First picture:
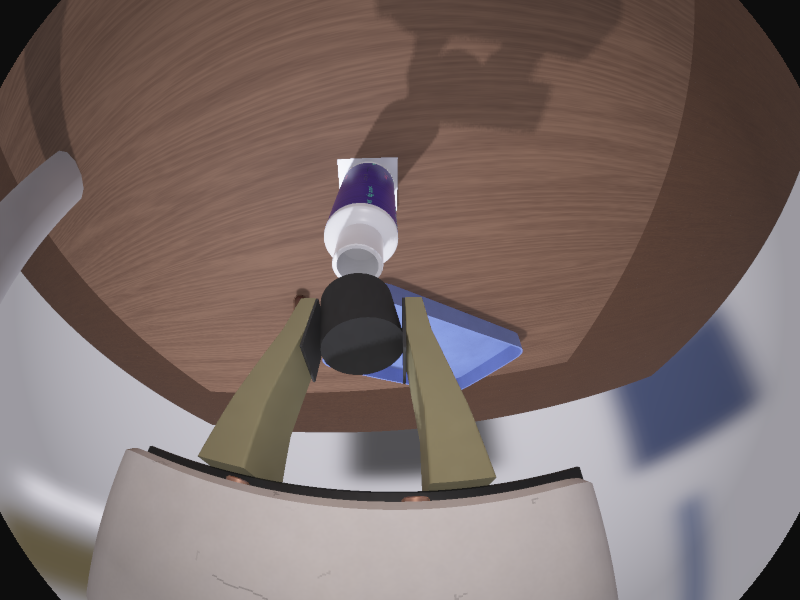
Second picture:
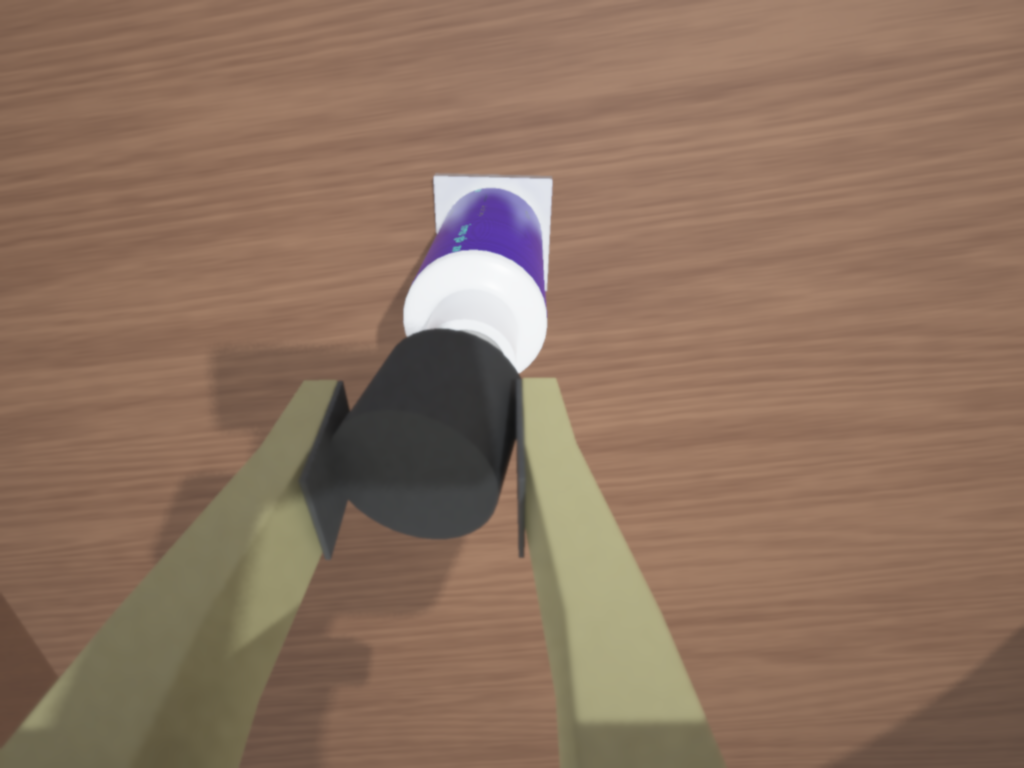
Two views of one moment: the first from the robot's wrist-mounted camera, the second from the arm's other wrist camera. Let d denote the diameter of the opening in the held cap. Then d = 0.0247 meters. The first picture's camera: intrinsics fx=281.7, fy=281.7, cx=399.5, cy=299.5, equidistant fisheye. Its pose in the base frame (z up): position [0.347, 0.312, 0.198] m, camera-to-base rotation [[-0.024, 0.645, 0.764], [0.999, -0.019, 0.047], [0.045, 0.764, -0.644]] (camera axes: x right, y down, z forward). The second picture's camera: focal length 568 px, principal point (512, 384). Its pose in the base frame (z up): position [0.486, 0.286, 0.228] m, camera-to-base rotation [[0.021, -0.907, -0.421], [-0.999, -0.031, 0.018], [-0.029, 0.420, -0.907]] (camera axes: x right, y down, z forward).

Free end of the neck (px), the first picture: (357, 266)
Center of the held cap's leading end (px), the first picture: (356, 302)
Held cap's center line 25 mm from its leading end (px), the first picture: (363, 348)
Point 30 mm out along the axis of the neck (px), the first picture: (352, 314)
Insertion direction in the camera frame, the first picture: [-0.05, -0.69, 0.72]
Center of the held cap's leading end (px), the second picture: (454, 390)
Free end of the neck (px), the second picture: (466, 365)
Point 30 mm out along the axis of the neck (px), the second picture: (450, 443)
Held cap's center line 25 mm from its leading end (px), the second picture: (413, 477)
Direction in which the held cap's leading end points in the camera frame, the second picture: [0.19, -0.57, 0.80]
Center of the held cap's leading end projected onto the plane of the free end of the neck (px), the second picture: (464, 347)
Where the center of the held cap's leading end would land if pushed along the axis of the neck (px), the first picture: (359, 274)

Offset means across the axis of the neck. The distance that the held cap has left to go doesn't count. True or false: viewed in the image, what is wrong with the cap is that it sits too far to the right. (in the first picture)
True

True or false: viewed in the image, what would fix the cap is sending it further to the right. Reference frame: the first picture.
False

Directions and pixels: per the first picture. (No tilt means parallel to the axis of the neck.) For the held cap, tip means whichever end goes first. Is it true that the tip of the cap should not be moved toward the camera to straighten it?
No

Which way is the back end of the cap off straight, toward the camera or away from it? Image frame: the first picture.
Toward the camera, by 6°.

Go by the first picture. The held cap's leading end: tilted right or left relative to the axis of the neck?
Left

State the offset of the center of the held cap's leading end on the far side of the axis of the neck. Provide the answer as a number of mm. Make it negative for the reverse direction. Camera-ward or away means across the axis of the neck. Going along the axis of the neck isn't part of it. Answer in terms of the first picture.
+5

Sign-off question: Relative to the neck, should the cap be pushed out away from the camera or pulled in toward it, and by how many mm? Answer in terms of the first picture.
In toward the camera, 5 mm

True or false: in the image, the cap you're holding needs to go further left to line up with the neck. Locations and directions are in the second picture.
False

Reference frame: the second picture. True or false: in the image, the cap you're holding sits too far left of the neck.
True
